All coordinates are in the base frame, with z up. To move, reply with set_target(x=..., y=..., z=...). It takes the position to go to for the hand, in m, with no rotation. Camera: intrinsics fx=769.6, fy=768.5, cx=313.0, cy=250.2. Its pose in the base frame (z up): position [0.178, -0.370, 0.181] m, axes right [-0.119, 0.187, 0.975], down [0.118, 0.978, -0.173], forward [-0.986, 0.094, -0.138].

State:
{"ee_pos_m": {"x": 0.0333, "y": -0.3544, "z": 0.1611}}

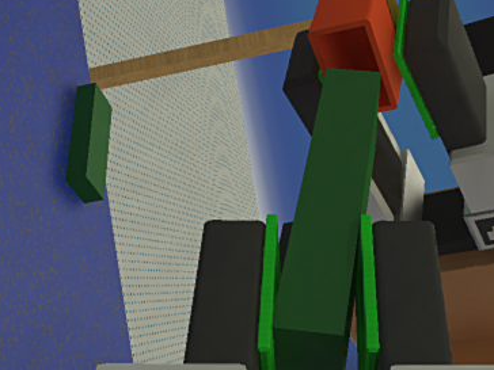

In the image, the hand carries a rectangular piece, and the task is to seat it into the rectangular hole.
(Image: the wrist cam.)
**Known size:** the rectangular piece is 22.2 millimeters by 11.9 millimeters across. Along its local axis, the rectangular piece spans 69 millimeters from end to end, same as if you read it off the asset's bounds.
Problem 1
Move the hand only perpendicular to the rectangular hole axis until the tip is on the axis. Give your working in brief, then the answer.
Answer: Now at {"x": 0.0333, "y": -0.3544, "z": 0.1611}
Move by {"x": 0.0012, "y": -0.0018, "z": -0.0008}
x: 0.0333 + 0.0012 = 0.0345
y: -0.3544 - 0.0018 = -0.3562
z: 0.1611 - 0.0008 = 0.1603
=> set_target(x=0.0345, y=-0.3562, z=0.1603)
